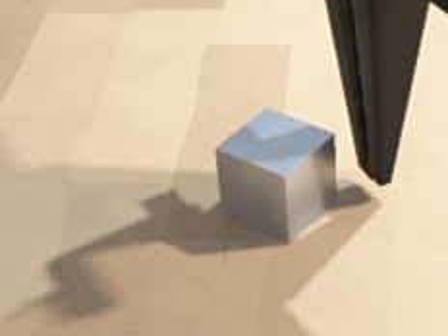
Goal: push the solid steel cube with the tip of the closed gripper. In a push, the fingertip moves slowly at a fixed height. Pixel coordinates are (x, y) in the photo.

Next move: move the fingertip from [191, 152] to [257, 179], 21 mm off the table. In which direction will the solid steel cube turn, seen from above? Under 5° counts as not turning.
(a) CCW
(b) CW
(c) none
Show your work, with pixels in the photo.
In the photo, it goes mostly right.
The center of mass is at [277, 175]. Projected to the push's height, it's at [277, 168].
The push's line passes below the center of mass.
Pushing right, below the center of mass, turns it counterclockwise.
Answer: a
